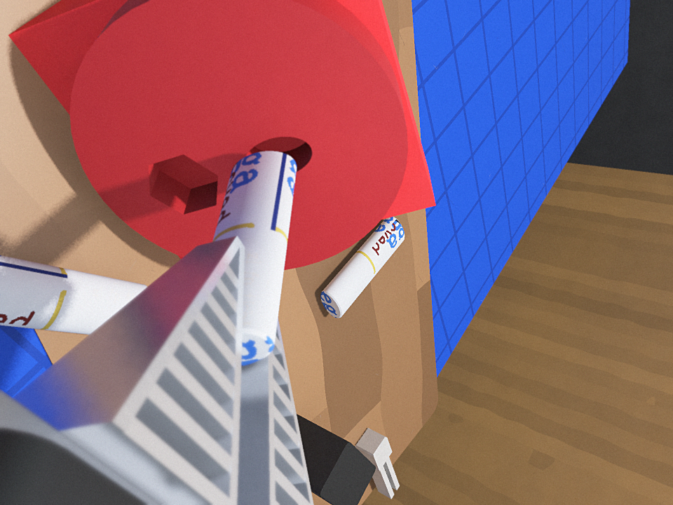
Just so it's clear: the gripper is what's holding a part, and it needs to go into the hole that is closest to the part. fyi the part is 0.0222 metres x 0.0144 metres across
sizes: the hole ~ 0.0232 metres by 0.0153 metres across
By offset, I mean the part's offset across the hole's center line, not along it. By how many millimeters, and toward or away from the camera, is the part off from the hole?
2.2 mm away from the camera.
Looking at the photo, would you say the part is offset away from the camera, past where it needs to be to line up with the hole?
Yes
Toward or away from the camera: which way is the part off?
Away from the camera
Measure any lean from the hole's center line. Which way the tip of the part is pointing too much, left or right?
It points too much to the right.
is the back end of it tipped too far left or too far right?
left
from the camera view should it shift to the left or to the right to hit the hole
to the right
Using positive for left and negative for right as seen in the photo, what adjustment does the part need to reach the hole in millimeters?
-4.2 mm
